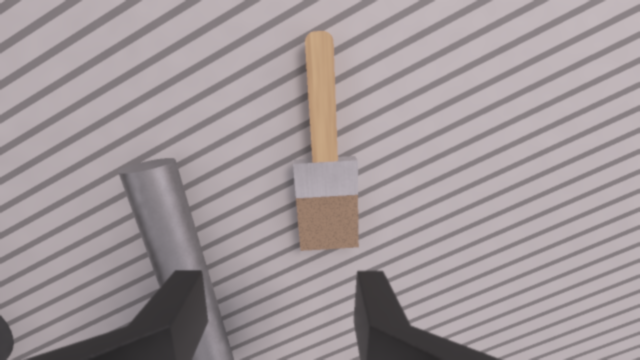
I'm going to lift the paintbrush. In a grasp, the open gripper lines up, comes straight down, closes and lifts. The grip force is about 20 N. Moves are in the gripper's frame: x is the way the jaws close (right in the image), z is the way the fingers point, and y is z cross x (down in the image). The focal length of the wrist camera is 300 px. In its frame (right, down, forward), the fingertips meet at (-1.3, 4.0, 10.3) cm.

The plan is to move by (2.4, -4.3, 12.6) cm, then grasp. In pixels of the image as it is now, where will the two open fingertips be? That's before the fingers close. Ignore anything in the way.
(295, 121) and (368, 122)

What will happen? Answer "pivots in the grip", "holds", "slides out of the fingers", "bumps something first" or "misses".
holds

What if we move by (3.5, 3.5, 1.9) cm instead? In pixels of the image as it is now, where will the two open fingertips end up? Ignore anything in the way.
(309, 334) and (424, 334)

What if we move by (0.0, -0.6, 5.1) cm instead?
(238, 216) and (341, 217)

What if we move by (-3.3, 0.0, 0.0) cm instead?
(106, 296) and (258, 296)

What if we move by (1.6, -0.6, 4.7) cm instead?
(271, 220) and (376, 221)

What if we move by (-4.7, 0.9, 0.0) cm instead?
(69, 318) and (218, 318)

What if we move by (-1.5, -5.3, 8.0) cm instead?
(218, 114) and (313, 115)
